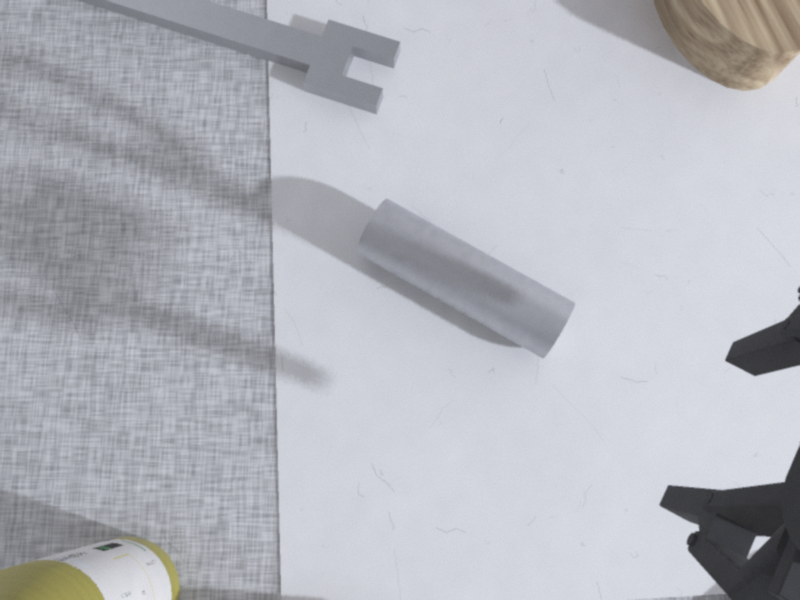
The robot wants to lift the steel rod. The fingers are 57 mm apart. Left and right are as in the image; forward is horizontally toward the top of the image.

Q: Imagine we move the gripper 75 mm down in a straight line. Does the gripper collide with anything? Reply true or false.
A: false
